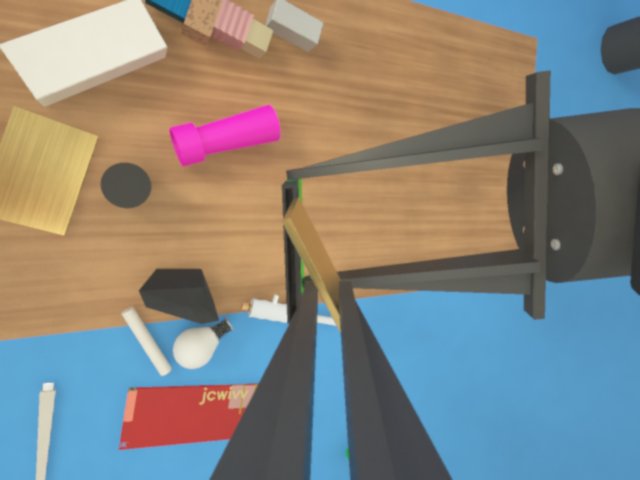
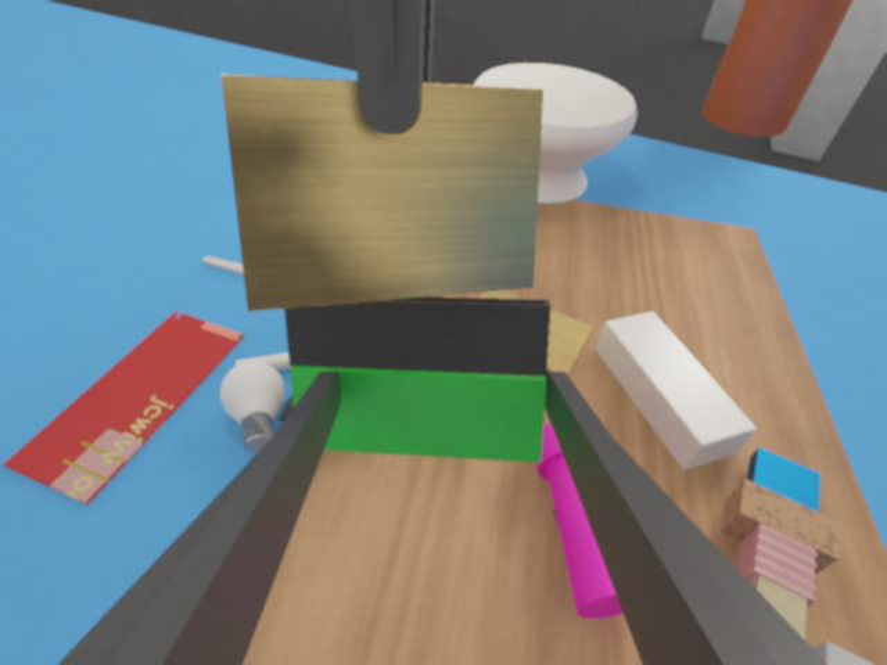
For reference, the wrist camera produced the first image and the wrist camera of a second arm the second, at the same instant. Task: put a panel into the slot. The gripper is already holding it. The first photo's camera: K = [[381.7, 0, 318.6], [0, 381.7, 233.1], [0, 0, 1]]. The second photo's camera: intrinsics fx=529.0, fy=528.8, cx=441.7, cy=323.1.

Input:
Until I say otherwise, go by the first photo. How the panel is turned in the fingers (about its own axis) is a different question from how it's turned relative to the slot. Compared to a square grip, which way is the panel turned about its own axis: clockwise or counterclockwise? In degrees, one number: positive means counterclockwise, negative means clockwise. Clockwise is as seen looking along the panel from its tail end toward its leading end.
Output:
+25

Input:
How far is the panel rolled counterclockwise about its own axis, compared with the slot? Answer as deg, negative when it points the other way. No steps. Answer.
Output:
+25

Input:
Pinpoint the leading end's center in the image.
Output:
[328, 261]

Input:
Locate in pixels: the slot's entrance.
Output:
[291, 257]

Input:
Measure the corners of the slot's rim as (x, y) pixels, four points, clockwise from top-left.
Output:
[284, 188], [292, 188], [296, 320], [289, 320]

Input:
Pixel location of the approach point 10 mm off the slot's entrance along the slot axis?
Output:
[288, 265]

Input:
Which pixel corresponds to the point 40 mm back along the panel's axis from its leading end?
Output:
[328, 300]

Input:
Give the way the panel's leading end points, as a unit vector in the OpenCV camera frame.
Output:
[0.02, -0.25, 0.97]

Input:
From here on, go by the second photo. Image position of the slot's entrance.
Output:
[415, 299]

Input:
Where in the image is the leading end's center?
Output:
[401, 297]

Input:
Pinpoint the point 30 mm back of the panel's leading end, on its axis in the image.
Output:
[397, 146]

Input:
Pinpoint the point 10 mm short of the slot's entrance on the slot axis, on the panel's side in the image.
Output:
[414, 258]

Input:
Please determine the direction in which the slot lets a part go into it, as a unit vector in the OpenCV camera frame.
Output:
[0.00, 0.96, 0.29]

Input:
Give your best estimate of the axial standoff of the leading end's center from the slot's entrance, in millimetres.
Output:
4.6 mm

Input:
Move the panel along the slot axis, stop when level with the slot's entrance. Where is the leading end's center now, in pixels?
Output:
[401, 318]

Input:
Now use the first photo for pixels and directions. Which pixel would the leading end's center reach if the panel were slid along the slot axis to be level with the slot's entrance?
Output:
[327, 258]

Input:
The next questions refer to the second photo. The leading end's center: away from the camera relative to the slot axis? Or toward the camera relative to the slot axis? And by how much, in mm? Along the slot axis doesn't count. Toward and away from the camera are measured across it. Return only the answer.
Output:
toward, 16.0 mm

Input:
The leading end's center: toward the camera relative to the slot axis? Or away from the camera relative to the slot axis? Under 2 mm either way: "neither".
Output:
toward
